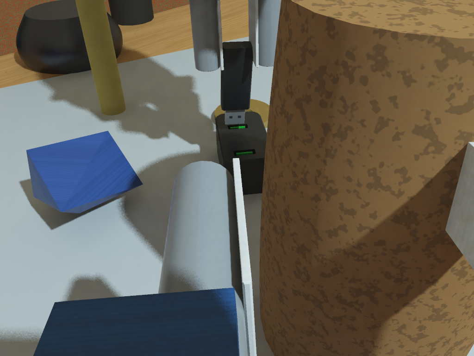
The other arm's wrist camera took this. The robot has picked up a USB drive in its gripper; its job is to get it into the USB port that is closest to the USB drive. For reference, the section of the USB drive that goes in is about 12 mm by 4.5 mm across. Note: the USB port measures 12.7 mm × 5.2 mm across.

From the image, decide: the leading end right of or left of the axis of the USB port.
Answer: Left
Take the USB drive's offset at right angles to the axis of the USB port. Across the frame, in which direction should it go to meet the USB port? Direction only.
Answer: right
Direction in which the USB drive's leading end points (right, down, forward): [-0.03, 0.70, 0.72]
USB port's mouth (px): (237, 126)
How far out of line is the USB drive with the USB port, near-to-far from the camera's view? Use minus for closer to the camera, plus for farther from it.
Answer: -3.5 mm
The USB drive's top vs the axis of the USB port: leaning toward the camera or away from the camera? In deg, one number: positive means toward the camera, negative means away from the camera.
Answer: 8.8
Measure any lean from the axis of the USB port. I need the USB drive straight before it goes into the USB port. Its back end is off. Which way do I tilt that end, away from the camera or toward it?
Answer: Away from the camera.
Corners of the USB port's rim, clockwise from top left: (227, 125), (246, 123), (248, 127), (228, 129)
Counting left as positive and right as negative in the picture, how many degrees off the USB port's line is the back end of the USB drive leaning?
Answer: -3.0°
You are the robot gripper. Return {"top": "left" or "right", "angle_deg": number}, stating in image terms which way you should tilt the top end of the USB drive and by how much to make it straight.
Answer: {"top": "left", "angle_deg": 3.0}
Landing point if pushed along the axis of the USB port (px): (234, 129)
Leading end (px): (234, 122)
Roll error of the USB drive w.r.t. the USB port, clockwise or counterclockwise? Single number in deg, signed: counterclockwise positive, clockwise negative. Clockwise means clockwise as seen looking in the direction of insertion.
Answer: 0.0
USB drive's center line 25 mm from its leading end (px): (235, 88)
